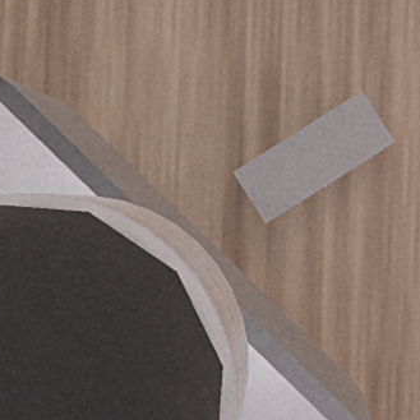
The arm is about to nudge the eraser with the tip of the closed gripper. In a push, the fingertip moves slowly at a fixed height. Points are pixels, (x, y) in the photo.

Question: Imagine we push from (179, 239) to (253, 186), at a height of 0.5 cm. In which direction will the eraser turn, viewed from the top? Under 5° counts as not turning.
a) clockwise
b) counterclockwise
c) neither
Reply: c
